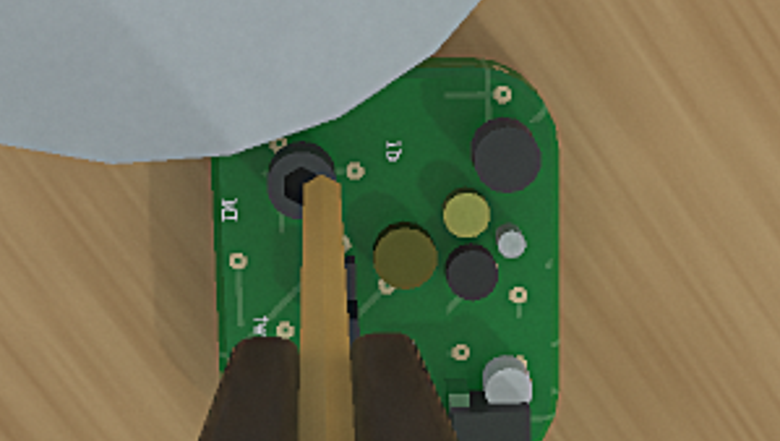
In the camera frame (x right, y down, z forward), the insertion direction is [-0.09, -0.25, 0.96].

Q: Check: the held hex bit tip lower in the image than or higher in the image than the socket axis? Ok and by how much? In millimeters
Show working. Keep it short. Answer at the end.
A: Tip at (322, 194), socket at (301, 186)
Gap along the axis ≈ 25.7 mm
Pushed straight in, it lands at (320, 141)
Its miss has a component of 44.6 px toward the top of the picture
Scale that way ≈ 8.79 px/mm
Offset = 44.6 / 8.79 = 5.1 mm
Answer: 5.1 mm higher
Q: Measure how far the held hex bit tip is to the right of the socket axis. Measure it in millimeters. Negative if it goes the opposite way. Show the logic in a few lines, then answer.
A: Tip at (322, 194), socket at (301, 186)
Gap along the axis ≈ 25.7 mm
Pushed straight in, it lands at (320, 141)
Its miss has a component of 20.0 px to the right
Scale that way ≈ 9.03 px/mm
Offset = 20.0 / 9.03 = 2.2 mm
Answer: +2.2
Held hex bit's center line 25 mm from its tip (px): (323, 259)
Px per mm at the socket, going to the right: 9.0
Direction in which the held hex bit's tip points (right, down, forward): [-0.09, -0.25, 0.96]
